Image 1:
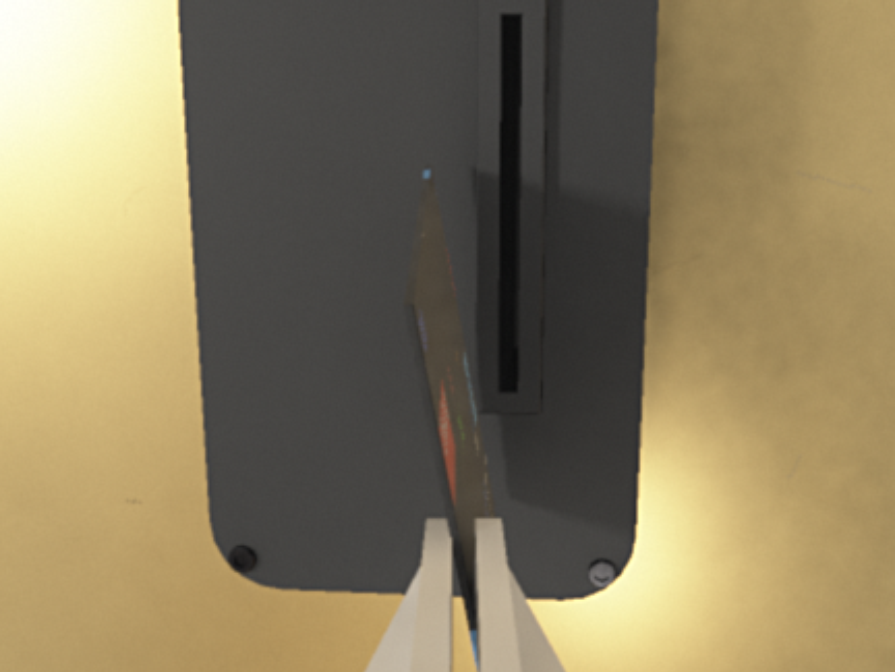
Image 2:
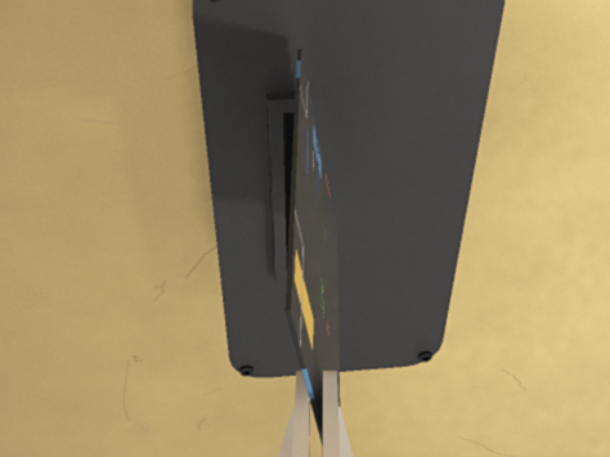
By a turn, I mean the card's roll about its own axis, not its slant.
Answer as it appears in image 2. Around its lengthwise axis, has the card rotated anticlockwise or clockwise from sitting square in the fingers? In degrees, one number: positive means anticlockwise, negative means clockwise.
10
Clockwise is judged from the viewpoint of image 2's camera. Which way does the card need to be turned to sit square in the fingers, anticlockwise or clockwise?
Clockwise
